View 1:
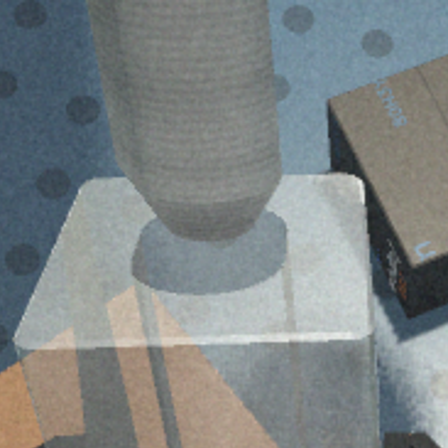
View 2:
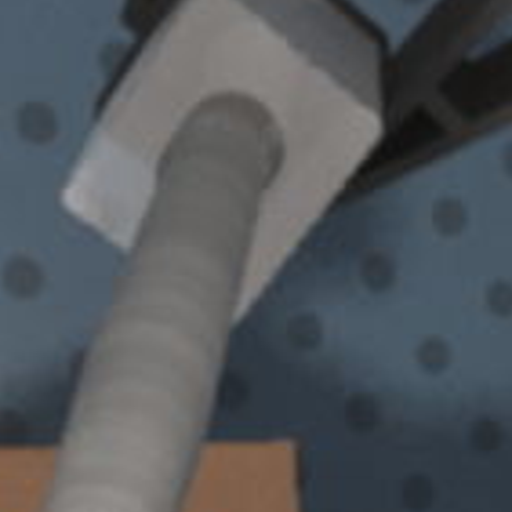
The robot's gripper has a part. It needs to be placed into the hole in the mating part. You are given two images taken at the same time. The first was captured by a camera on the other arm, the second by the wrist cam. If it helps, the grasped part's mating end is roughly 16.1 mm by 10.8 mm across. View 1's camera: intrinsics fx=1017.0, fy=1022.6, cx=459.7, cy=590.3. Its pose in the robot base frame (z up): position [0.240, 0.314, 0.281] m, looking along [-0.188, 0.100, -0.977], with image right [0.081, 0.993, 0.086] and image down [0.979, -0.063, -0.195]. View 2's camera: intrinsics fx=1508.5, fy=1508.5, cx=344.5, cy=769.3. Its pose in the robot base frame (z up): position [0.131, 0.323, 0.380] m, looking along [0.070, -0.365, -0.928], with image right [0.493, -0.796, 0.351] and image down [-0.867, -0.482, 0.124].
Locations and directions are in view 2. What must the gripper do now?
Roll the part 23 degrees clockwise, as seen from its back end. Then push it straight in.
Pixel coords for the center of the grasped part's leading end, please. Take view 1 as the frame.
(205, 218)
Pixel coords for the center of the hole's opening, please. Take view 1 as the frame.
(211, 245)
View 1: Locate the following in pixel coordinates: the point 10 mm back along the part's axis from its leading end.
(186, 80)
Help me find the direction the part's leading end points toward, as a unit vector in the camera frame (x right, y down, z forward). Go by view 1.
[-0.02, 0.76, 0.65]
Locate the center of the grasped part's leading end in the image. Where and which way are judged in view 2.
(218, 173)
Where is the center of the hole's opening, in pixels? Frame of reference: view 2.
(219, 165)
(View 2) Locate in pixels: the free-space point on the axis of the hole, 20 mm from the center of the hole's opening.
(204, 223)
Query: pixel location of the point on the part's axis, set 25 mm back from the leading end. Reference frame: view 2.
(192, 254)
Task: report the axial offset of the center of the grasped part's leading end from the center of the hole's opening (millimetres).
2.2
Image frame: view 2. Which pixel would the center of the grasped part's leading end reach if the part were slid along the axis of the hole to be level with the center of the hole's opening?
(220, 167)
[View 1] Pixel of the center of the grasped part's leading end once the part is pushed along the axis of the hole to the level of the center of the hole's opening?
(209, 245)
